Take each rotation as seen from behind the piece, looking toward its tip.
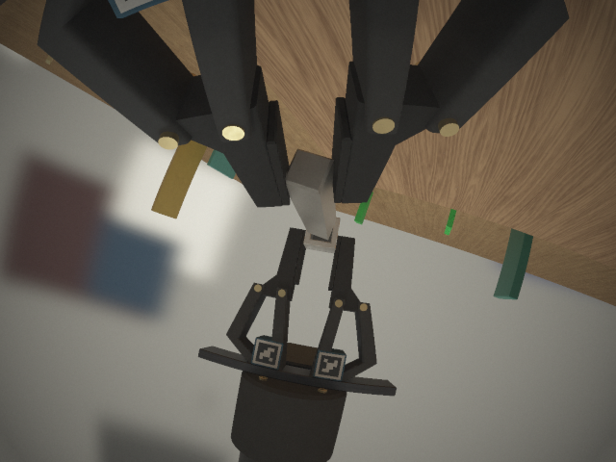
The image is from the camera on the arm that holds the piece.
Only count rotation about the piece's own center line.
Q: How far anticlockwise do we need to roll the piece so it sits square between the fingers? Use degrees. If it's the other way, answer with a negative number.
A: +24
